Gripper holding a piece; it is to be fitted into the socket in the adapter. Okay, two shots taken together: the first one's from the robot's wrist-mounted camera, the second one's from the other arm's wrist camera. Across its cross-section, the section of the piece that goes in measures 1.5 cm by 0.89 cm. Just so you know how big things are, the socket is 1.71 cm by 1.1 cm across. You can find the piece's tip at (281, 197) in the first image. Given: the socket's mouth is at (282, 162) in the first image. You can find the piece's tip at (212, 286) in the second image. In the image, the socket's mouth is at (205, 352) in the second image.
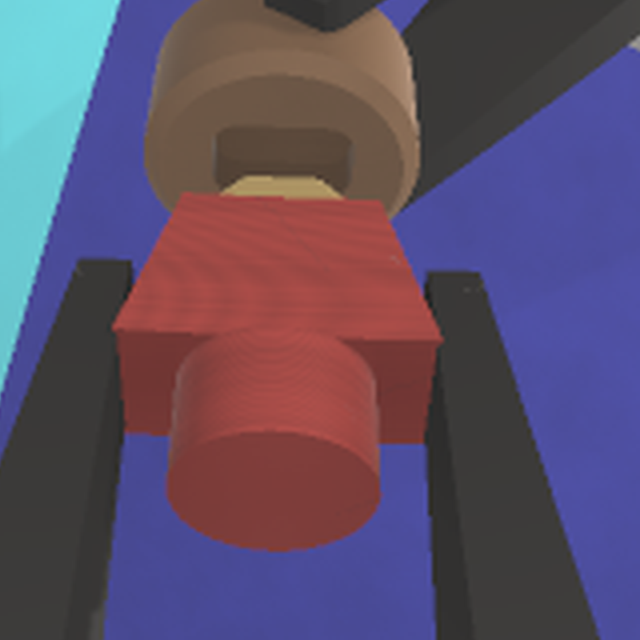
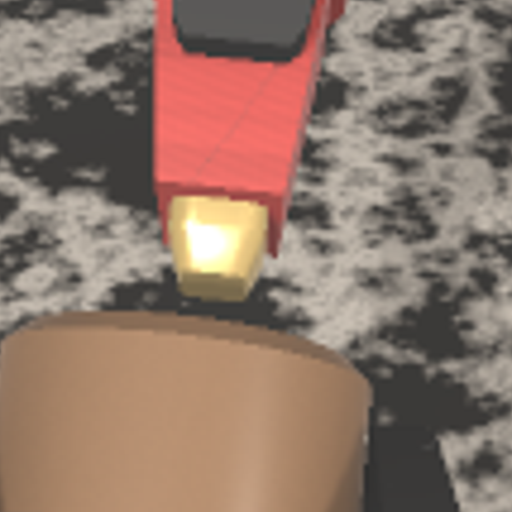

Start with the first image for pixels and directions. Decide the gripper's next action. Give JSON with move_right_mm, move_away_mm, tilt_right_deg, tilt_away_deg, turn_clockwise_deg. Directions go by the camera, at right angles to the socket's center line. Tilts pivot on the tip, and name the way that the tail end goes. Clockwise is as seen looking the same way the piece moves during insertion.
{"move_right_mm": 0.0, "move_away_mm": 0.0, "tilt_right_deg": 0, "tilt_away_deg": 0, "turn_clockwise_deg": 0}
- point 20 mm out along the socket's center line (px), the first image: (279, 278)
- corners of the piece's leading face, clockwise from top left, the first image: (237, 175), (327, 178), (324, 217), (237, 214)
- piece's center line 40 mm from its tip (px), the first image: (273, 468)
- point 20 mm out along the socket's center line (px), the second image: (228, 150)
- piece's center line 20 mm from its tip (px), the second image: (235, 89)
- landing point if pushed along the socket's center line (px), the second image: (205, 352)
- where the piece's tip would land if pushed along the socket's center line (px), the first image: (282, 162)
